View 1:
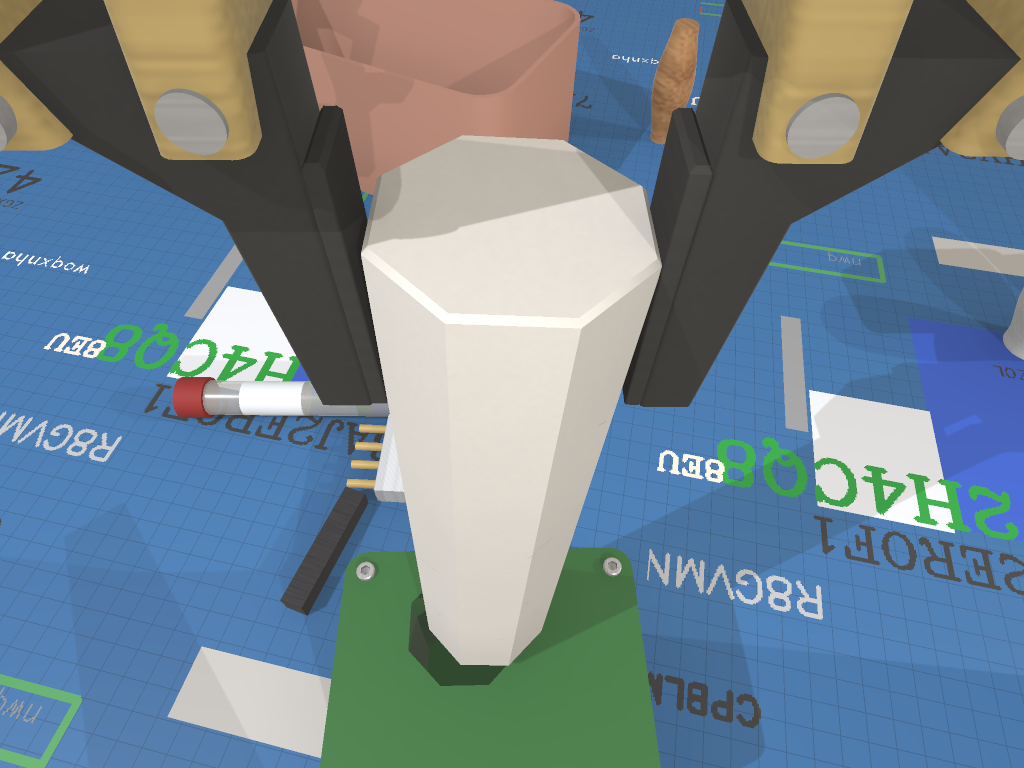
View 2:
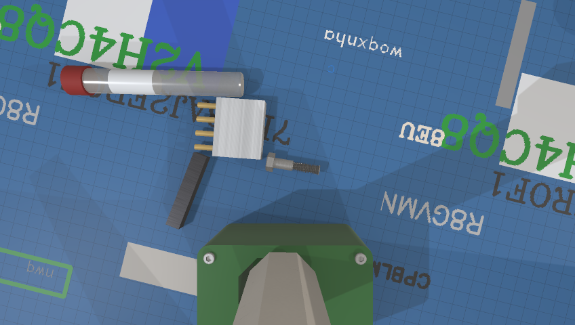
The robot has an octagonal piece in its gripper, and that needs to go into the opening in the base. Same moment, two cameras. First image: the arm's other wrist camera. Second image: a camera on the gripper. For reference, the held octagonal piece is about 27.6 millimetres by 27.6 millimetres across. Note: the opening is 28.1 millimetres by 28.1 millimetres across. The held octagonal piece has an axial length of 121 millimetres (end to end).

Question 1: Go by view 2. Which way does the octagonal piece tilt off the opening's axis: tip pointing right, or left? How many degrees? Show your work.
Tip at [282, 284]
30 mm back along its center line: [281, 315]
If it were straight, that would be at [278, 317]
The difference has a component of 3.2 px right
At about 2.98 px/mm, that's 3.2 / 2.98 = 1.1 mm
Its tail end leans asin(1.1 / 30) = 2° that way, so its tip points left
Answer: 2° left

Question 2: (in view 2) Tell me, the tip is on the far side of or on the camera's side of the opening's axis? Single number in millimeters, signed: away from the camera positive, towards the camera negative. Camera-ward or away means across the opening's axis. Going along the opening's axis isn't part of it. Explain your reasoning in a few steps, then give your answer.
View 2: tip at [282, 284], opening at [270, 290]
View 1: tip at [486, 607], opening at [465, 624]
Let g be the gap along the axis, d the offset away from view 2's camera, and s the offset to the right in view 2
s ≈ 4.6 mm
In view 2 it looks -3.2 mm out along the axis: 0.36 g + 0.93 d - 0.04 s = -3.2
In view 1 it looks 3.1 mm out along the axis: 0.26 g - 0.91 d - 0.31 s = 3.1
Solving: g = 2.6 mm, d = -4.2 mm
Answer: -4.2
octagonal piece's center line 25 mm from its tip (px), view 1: [488, 571]
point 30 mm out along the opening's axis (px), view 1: [459, 586]
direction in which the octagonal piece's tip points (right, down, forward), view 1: [-0.05, 0.59, 0.80]
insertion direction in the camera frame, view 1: [-0.01, 0.58, 0.81]
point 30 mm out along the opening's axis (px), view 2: [263, 323]
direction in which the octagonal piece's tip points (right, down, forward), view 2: [-0.03, 0.01, 1.00]
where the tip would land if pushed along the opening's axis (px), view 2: [282, 282]
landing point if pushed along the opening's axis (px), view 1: [486, 610]
